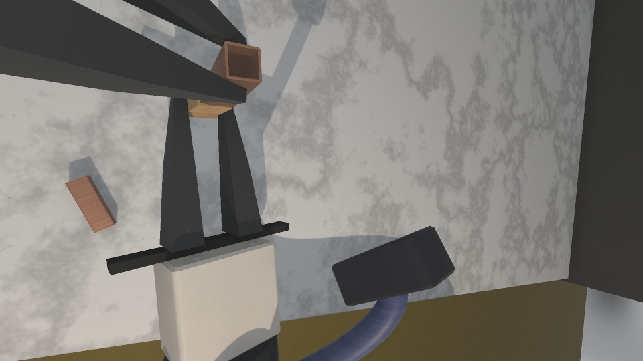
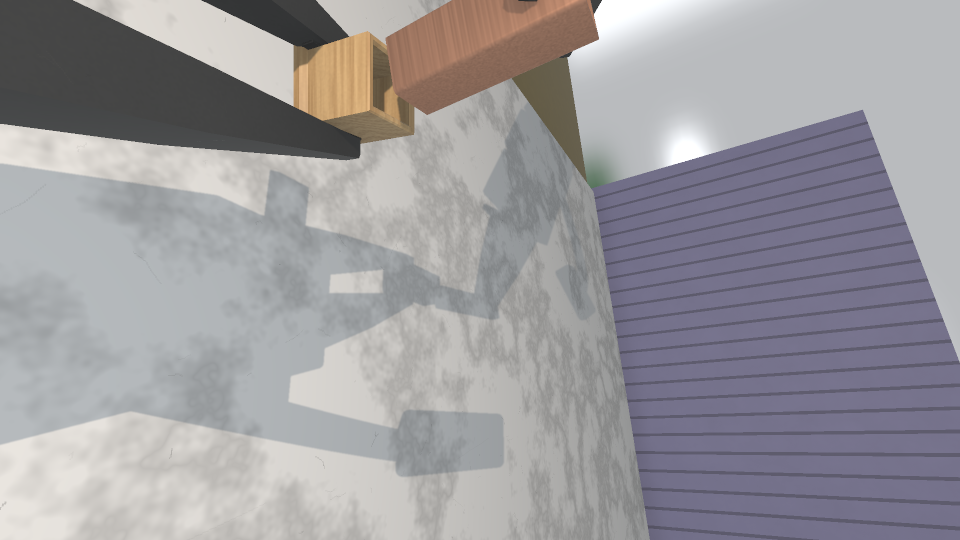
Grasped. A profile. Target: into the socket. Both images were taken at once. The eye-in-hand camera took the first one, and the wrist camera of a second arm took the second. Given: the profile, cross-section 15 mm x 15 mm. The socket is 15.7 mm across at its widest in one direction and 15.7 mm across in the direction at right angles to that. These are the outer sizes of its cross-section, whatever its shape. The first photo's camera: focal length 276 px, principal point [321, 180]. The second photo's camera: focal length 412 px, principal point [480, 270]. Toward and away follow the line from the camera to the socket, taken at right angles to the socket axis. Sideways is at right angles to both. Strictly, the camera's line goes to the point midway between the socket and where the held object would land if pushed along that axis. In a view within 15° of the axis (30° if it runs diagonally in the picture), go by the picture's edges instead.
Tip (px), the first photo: [221, 92]
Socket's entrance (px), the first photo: [214, 89]
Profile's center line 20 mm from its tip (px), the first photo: [229, 81]
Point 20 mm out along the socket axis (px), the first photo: [229, 79]
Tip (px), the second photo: [408, 78]
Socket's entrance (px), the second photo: [393, 86]
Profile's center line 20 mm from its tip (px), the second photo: [476, 43]
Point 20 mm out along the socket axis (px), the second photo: [458, 71]
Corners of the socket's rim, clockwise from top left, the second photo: [374, 43], [410, 70], [410, 125], [374, 105]
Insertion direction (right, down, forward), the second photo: [-0.90, 0.00, 0.43]
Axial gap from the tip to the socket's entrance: 7.2 mm
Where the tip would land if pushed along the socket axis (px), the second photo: [385, 83]
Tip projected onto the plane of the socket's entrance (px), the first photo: [215, 95]
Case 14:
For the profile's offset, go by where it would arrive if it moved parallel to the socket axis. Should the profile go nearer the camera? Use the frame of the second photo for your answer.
No
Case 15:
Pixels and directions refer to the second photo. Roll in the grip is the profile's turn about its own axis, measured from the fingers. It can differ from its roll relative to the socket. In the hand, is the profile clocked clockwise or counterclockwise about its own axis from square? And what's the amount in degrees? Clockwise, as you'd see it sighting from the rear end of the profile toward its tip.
4 deg counterclockwise
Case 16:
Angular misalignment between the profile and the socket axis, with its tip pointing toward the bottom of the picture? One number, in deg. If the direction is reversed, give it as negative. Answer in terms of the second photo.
10
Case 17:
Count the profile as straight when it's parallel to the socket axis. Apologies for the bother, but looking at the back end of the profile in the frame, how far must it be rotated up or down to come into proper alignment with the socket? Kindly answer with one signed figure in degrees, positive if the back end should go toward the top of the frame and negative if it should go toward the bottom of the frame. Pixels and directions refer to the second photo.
-10°
